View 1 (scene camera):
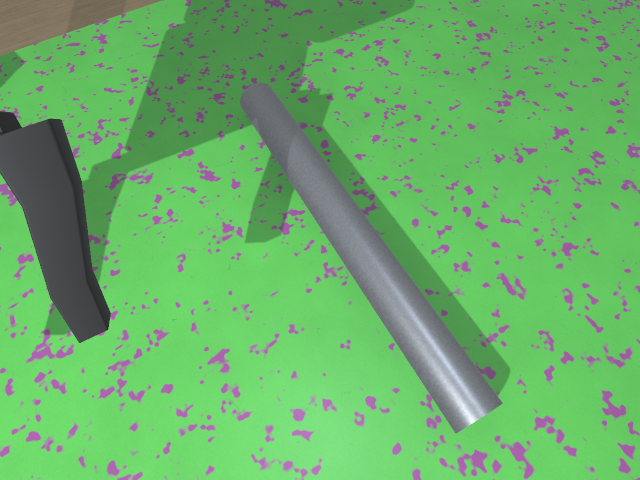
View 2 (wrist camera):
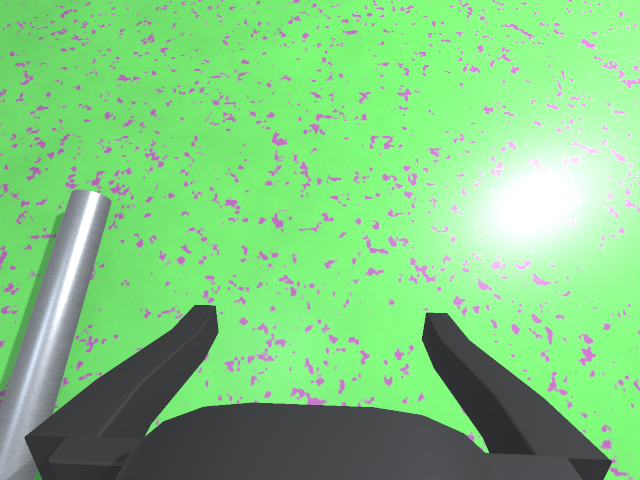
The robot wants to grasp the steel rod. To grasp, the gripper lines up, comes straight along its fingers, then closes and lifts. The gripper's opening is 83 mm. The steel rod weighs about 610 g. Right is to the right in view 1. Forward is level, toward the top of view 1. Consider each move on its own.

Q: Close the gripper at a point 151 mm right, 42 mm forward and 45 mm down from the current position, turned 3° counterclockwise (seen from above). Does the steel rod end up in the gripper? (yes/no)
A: no

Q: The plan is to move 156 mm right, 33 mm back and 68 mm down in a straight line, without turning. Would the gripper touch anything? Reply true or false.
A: true

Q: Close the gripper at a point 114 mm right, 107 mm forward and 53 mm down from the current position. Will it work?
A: Yes.

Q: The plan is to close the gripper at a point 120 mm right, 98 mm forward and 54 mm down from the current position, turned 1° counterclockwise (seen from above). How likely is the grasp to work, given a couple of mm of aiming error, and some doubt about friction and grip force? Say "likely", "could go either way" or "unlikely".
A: likely
